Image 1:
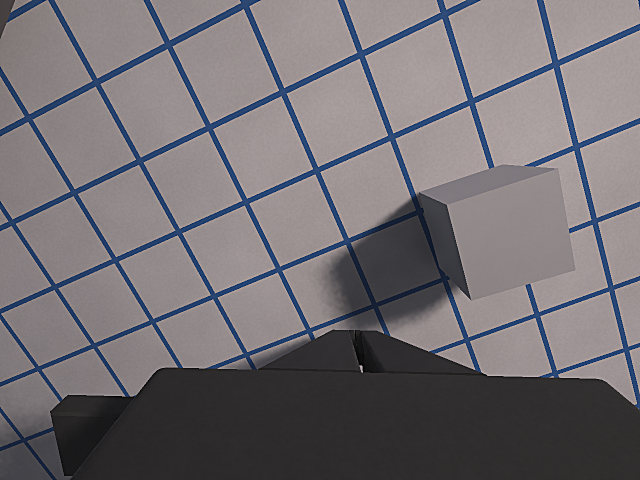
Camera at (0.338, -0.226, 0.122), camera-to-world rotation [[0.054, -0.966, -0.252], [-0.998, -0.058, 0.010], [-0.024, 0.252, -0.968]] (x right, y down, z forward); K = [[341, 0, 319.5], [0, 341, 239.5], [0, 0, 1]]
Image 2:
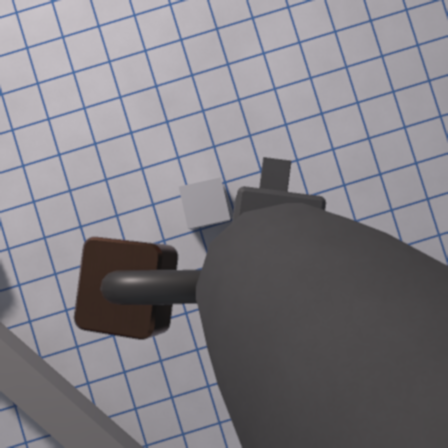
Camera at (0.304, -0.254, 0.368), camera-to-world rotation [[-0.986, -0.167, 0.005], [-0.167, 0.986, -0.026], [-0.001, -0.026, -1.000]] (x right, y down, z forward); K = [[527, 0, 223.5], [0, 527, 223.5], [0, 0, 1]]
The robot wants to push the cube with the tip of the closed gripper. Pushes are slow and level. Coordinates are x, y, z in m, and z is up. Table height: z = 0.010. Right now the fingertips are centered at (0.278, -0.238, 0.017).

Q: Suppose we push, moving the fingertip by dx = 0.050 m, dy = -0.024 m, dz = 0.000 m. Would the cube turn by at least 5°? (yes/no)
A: yes

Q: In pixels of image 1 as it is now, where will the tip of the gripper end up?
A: (446, 191)

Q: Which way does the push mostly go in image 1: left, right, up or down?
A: up

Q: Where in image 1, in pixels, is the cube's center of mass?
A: (488, 226)

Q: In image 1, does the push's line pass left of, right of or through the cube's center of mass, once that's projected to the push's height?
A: Left of it
